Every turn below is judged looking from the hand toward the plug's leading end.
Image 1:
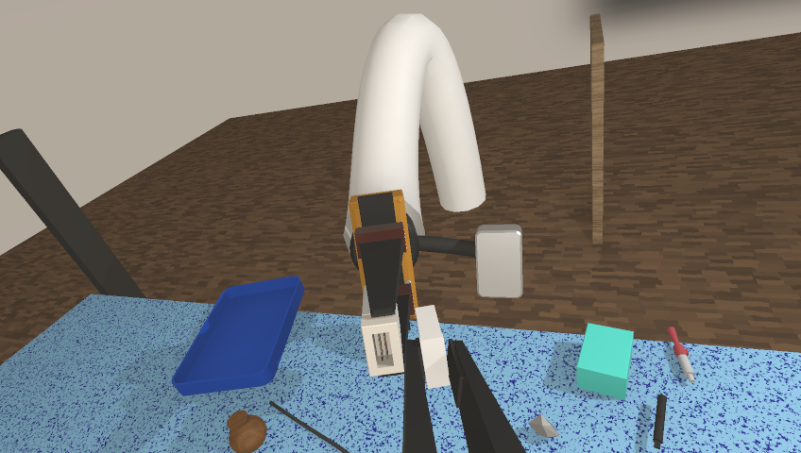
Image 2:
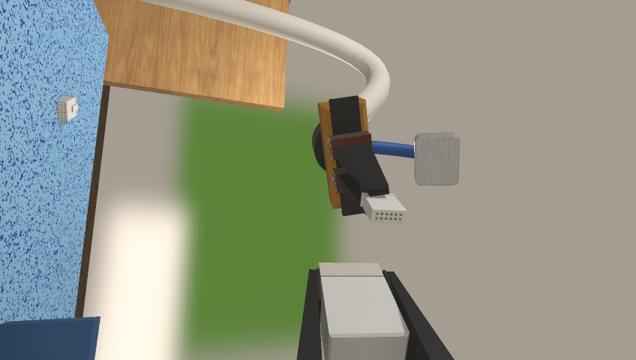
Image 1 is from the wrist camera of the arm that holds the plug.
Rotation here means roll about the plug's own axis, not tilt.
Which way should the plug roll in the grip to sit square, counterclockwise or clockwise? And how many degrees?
clockwise, 11.9°
